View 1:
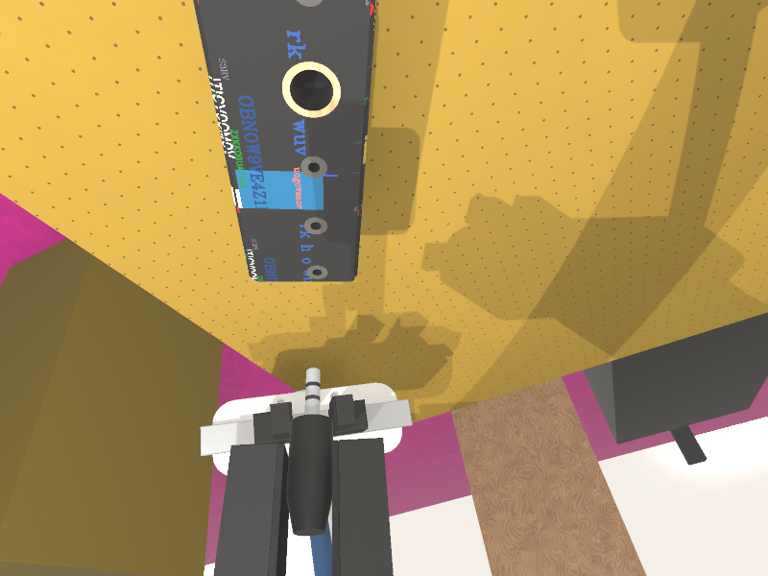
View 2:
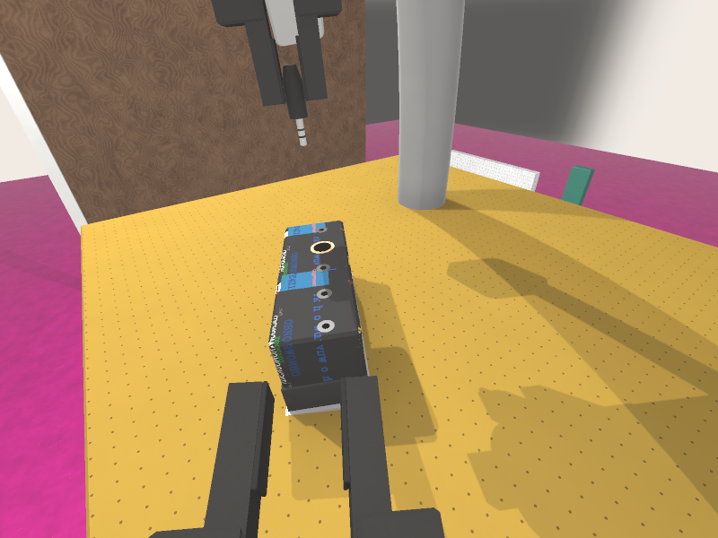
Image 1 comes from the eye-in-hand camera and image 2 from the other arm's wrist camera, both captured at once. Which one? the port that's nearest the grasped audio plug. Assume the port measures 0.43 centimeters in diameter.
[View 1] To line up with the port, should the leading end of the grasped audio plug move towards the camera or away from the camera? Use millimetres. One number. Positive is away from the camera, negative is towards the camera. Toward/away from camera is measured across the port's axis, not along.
-1.9
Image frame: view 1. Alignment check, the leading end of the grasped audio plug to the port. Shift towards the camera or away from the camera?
Towards
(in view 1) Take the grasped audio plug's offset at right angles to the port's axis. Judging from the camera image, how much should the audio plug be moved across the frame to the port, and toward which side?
1.7 mm toward the left
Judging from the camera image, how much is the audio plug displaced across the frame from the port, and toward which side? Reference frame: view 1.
1.7 mm toward the right
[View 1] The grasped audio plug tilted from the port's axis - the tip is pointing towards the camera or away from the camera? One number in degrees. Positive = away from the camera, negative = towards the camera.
0
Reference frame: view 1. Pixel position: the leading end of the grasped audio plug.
(313, 369)
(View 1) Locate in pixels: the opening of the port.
(314, 167)
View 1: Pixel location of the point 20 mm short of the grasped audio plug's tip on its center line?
(311, 448)
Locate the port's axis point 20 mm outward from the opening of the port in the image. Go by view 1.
(312, 204)
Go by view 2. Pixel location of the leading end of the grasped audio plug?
(303, 145)
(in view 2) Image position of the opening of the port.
(323, 267)
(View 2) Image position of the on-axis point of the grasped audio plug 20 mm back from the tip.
(296, 104)
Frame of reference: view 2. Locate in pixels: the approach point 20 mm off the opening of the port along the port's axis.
(318, 242)
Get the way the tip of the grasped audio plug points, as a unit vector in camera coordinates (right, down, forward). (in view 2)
[0.09, 0.82, 0.56]
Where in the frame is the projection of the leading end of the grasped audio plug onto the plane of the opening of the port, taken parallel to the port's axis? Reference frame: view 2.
(325, 269)
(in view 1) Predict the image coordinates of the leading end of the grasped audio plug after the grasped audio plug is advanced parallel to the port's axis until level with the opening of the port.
(318, 172)
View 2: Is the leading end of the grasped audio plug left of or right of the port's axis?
Right
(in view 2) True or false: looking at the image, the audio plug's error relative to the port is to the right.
True
